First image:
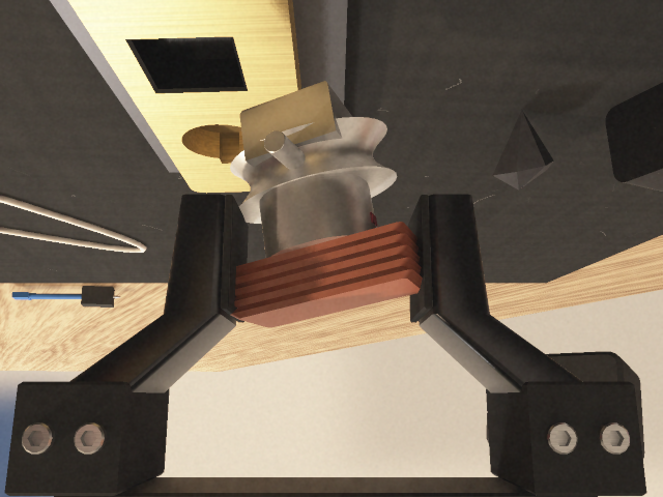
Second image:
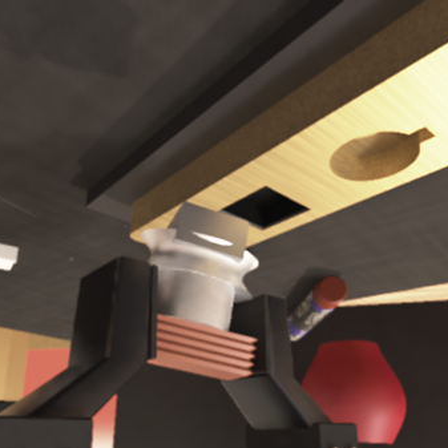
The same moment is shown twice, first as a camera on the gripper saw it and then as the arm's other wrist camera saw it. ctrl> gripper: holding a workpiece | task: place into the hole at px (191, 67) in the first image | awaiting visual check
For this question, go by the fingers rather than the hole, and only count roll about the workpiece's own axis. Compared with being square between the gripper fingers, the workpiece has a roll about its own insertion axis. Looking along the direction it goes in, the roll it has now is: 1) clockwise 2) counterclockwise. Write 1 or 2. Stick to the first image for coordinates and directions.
2
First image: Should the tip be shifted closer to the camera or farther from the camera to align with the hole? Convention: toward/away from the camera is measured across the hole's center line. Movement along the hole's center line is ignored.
farther
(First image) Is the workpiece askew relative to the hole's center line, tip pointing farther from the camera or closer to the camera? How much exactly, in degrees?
farther, 5°
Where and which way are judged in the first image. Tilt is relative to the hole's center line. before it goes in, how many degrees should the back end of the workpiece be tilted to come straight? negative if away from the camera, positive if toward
-5°
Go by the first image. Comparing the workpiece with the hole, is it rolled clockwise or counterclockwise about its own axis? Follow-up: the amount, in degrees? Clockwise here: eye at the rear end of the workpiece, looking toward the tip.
counterclockwise, 21°
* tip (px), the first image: [301, 116]
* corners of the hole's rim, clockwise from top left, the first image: [129, 41], [230, 38], [244, 89], [158, 92]
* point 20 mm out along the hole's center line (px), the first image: [188, 157]
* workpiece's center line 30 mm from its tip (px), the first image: [323, 257]
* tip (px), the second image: [205, 224]
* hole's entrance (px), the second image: [263, 210]
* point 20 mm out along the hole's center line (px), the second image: [264, 271]
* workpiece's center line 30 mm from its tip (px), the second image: [186, 330]
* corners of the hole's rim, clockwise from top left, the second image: [219, 211], [265, 187], [308, 209], [262, 229]
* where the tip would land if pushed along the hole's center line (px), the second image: [206, 185]
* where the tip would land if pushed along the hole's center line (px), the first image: [300, 62]
